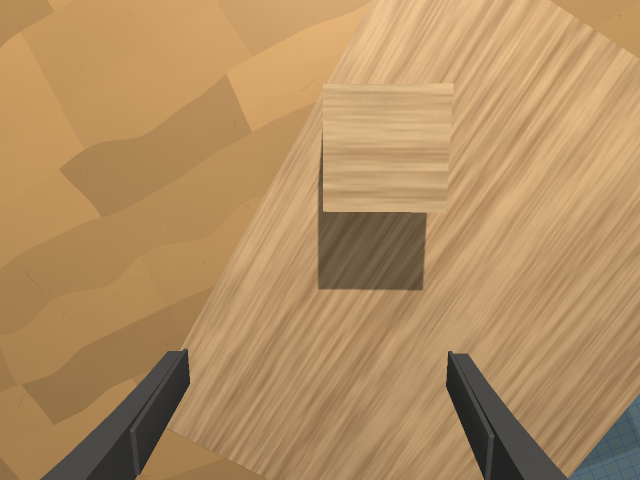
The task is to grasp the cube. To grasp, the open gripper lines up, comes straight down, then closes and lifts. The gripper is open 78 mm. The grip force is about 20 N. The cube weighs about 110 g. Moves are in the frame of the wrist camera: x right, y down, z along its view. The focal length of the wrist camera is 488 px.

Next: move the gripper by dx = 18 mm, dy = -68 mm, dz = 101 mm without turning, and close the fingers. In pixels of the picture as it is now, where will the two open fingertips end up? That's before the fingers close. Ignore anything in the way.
(278, 182) and (431, 181)

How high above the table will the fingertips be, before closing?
35 mm

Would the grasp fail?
Yes

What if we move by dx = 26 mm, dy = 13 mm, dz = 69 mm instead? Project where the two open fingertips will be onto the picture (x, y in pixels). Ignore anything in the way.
(288, 355) and (464, 357)

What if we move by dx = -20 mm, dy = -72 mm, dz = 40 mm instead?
(165, 152) and (367, 151)

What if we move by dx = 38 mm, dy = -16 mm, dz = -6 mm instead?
(314, 315) and (584, 317)

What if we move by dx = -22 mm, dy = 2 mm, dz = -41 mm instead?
(39, 424) and (393, 429)
